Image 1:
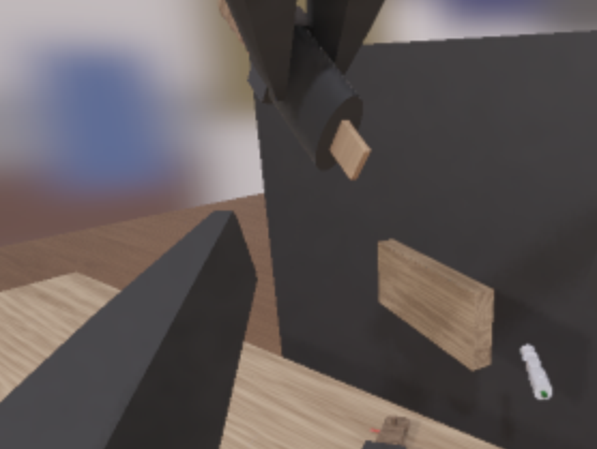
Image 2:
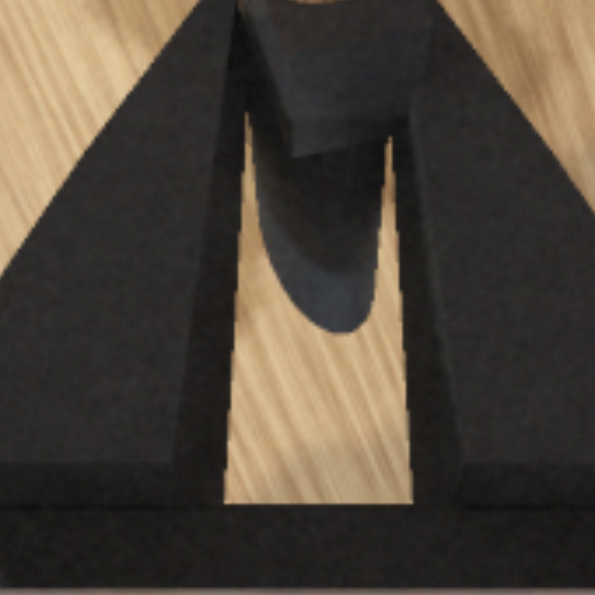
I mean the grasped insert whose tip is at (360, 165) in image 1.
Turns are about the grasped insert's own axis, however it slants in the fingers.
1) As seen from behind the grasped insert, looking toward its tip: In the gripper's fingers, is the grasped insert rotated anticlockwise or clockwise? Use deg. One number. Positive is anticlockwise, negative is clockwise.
+16
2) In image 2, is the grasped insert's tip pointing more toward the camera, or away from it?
Away
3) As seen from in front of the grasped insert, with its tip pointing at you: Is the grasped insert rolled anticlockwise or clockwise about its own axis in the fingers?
Clockwise
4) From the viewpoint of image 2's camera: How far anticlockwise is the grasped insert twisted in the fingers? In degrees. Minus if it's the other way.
+16
